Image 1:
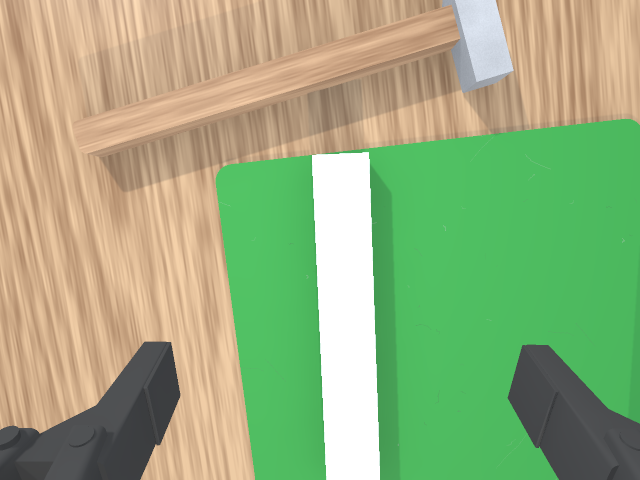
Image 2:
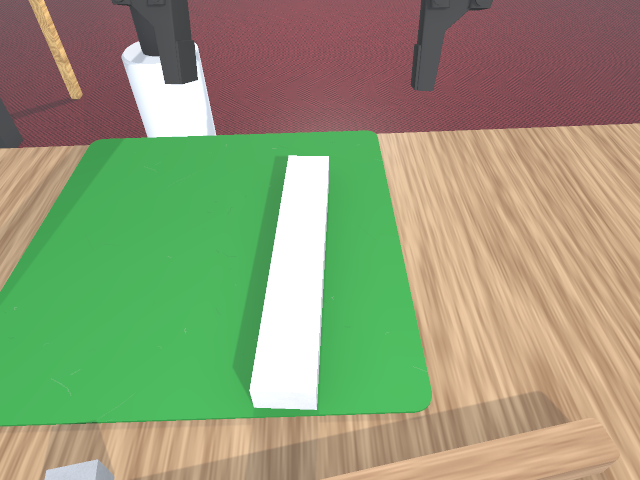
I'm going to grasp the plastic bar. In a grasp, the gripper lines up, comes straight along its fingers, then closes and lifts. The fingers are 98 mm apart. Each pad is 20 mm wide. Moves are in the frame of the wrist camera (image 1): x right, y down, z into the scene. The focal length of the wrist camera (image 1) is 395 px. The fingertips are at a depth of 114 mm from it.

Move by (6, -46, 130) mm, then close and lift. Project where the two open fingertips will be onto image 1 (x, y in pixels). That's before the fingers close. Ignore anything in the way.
(262, 226) and (420, 228)

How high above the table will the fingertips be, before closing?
12 mm

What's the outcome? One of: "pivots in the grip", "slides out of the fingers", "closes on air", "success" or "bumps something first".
success

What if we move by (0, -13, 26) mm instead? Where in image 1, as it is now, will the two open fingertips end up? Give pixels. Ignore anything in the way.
(202, 307) and (478, 310)

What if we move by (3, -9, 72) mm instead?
(238, 300) and (445, 302)

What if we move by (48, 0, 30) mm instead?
(337, 342) and (604, 344)

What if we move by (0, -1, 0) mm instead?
(175, 367) and (512, 370)
